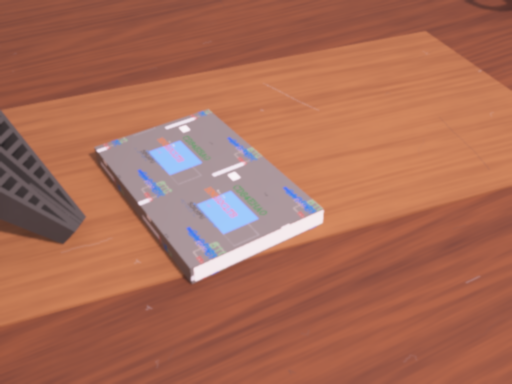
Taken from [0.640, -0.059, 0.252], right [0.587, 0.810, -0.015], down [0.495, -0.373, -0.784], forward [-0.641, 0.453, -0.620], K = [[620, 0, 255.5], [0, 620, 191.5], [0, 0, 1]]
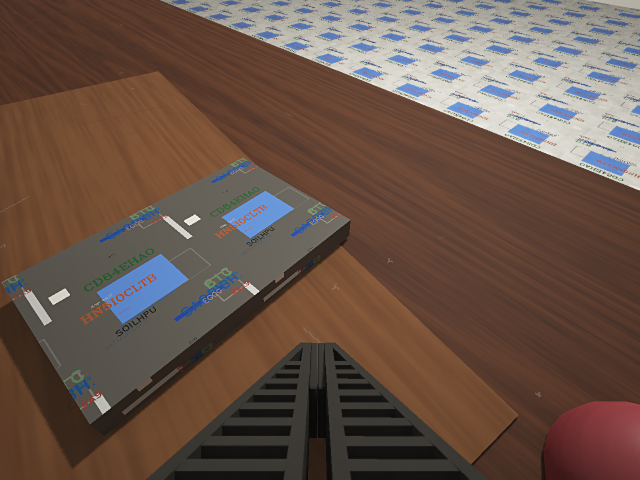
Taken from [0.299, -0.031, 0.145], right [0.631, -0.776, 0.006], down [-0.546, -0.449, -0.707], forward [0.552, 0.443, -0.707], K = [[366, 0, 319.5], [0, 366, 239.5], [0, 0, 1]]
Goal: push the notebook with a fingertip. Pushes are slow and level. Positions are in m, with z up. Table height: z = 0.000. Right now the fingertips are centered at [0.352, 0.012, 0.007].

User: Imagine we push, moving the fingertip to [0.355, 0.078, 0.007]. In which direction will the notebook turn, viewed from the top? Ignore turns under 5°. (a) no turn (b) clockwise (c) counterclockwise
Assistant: a
